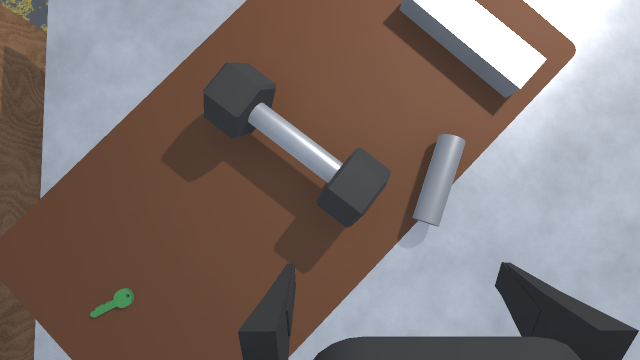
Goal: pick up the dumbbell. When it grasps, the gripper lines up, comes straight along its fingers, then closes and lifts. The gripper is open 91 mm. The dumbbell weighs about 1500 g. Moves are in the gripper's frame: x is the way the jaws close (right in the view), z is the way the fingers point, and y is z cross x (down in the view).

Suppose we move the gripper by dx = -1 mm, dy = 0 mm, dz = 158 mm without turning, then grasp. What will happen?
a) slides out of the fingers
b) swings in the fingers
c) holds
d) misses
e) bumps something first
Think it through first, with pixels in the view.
Open fingertips: [308, 153] and [408, 152]
Their height above the table: 48 mm
Way in: clear.
The fingers overlap it by 19 mm from their tips.
They meet a corner or a slope.
That's too steep for friction to hold.
Answer: a
